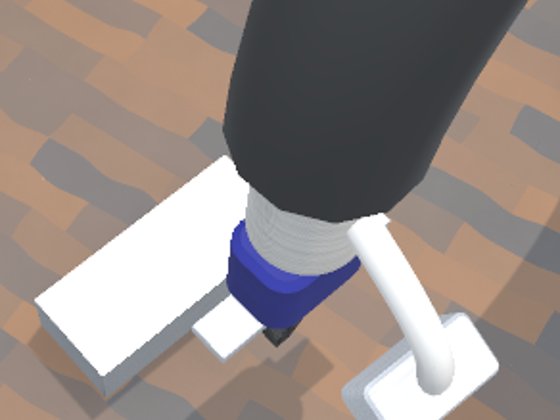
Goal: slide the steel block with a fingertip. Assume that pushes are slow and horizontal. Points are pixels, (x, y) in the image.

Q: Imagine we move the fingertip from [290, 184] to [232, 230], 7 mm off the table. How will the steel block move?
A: It slides along with almost no turn.
